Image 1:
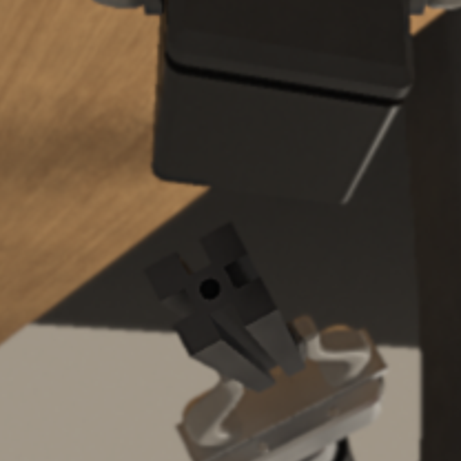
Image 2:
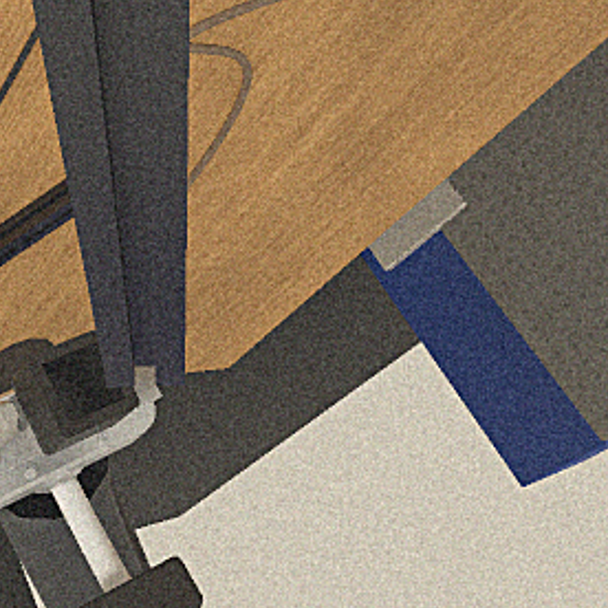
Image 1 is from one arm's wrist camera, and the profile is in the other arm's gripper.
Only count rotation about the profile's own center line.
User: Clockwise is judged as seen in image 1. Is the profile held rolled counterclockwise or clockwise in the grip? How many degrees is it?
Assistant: counterclockwise, 1 deg
